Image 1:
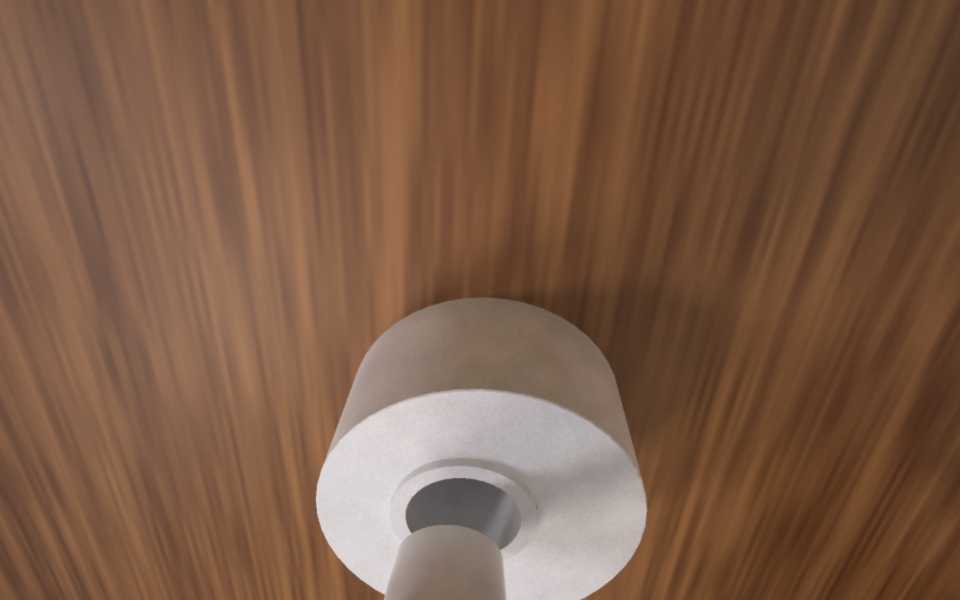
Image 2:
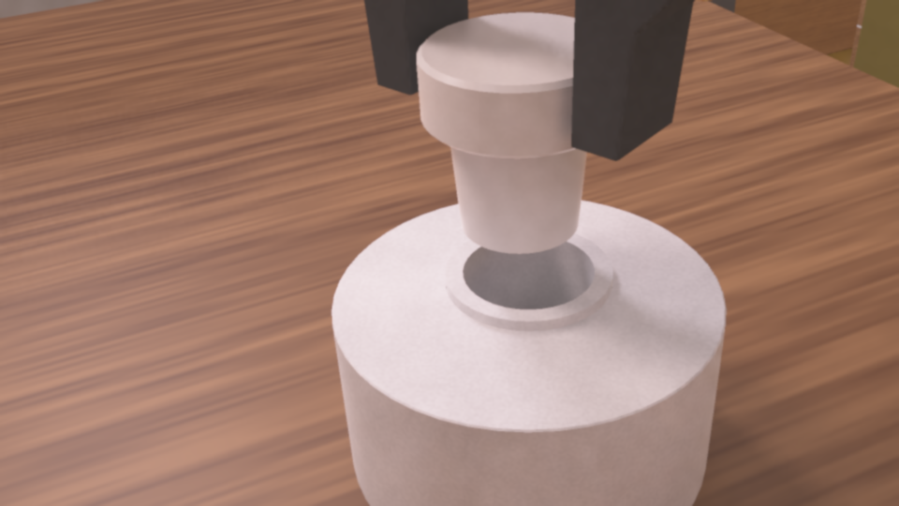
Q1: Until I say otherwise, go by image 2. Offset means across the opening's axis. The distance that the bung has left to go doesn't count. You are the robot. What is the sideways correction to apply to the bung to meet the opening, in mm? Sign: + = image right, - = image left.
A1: +1.7 mm
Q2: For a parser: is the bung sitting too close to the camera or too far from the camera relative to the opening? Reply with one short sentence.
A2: It is too far from the camera.
